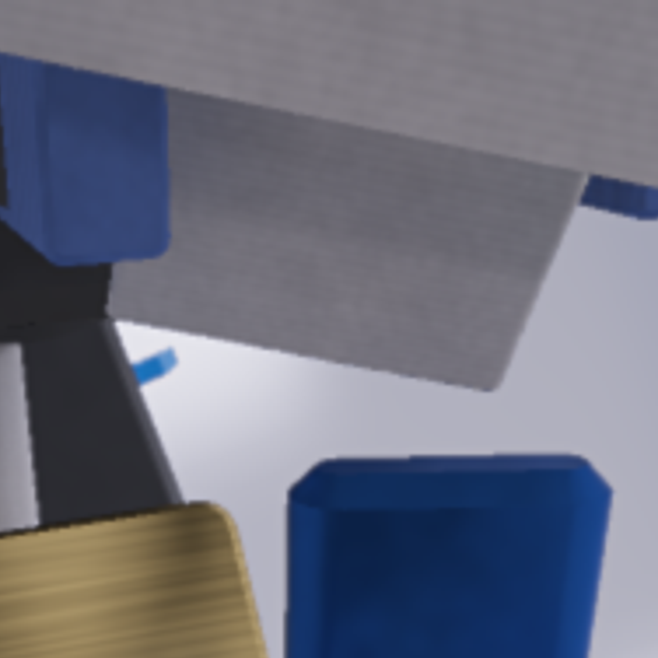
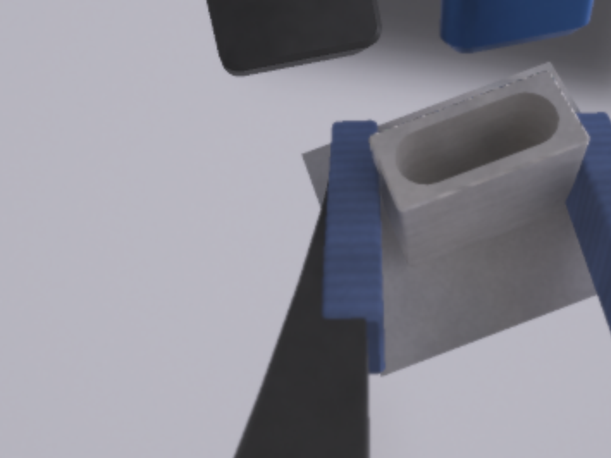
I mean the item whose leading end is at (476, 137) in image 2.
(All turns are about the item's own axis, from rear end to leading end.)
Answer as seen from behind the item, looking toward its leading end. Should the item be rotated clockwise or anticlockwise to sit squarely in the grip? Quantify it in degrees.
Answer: Anticlockwise, 18°
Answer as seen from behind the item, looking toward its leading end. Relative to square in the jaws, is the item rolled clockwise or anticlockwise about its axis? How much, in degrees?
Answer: Clockwise, 18°
